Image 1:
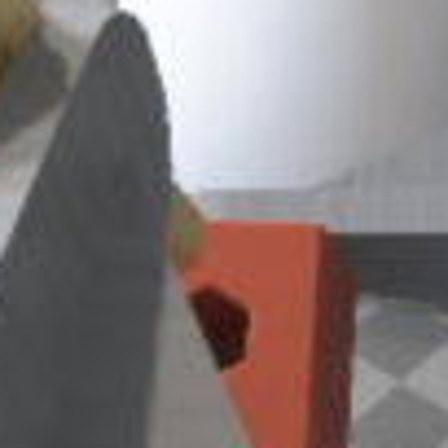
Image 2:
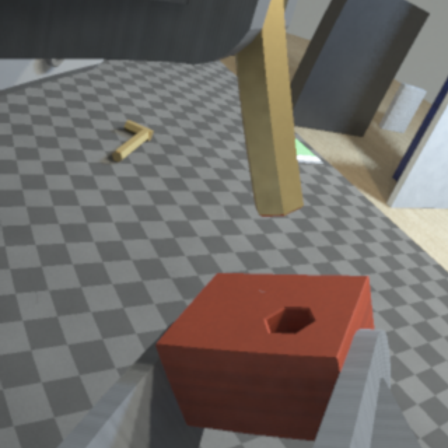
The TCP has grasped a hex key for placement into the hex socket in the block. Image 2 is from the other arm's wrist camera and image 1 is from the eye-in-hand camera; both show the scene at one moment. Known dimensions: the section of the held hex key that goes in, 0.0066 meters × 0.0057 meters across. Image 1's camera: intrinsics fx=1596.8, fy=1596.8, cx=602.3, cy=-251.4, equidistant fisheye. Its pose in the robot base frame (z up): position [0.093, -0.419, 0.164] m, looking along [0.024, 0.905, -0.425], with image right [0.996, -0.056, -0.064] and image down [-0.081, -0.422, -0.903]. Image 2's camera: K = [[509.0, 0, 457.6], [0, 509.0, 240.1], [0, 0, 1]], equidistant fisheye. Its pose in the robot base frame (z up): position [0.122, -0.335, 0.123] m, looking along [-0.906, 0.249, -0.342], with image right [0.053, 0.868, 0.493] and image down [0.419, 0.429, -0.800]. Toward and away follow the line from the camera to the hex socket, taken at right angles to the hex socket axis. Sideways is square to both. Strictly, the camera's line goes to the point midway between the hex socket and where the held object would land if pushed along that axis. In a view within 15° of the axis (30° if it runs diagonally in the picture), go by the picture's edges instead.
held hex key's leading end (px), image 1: (162, 241)
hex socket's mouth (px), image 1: (206, 333)
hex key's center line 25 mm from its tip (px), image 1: (34, 100)
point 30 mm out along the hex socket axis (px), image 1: (76, 208)
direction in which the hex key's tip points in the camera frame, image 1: [0.03, 0.56, 0.83]
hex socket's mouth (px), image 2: (289, 319)
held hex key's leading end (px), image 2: (279, 209)
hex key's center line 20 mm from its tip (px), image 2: (259, 47)
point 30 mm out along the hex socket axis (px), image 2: (256, 108)
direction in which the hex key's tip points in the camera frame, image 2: [0.02, 0.91, 0.42]
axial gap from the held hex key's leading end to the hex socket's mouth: 17.4 mm
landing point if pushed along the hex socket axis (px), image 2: (299, 325)
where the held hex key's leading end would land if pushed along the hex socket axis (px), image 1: (227, 308)
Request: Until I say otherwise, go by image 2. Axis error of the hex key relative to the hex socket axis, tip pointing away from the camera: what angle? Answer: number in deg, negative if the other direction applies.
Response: 0
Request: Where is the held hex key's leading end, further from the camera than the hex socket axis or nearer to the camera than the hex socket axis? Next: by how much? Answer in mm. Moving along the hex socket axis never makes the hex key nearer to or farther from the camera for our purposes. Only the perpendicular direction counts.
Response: nearer, 2.2 mm
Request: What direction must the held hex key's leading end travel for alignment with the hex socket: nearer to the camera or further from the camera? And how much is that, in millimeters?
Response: further, 2.2 mm
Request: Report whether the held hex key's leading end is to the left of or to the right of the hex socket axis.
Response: right
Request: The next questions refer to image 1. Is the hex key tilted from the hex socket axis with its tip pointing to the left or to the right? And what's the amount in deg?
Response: left, 1°
